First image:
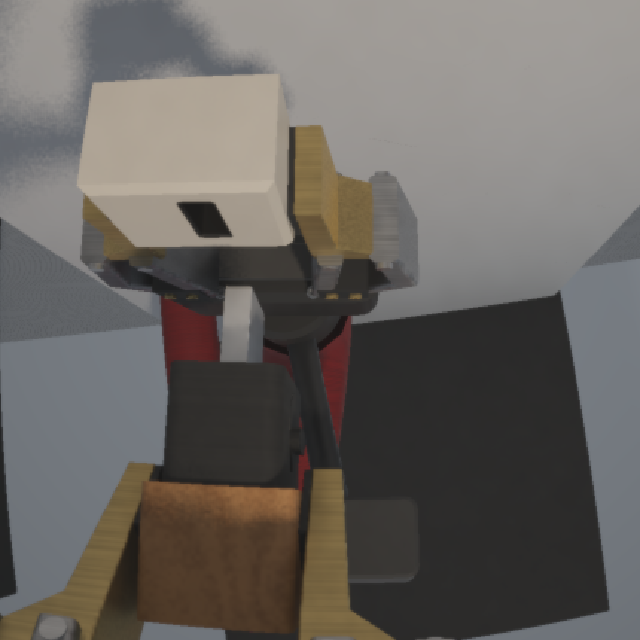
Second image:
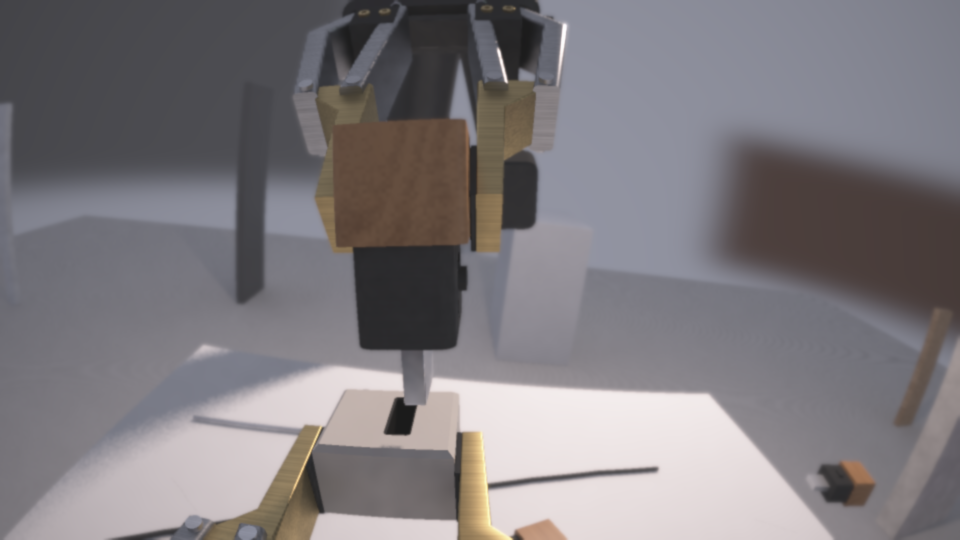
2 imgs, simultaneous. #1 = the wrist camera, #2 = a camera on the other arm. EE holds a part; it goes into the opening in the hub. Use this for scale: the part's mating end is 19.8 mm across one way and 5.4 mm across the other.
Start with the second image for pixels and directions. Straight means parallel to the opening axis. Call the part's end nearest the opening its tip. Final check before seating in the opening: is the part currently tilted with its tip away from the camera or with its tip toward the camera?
It is tilted with its tip 5° toward the camera.
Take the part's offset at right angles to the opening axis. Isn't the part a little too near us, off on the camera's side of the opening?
Yes
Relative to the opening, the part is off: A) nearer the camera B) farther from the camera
A
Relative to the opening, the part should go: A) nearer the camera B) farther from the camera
B
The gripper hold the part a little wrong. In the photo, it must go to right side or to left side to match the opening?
Left side
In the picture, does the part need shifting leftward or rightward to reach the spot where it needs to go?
It needs shifting leftward.
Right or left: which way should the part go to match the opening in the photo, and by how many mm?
Left, 5.5 mm
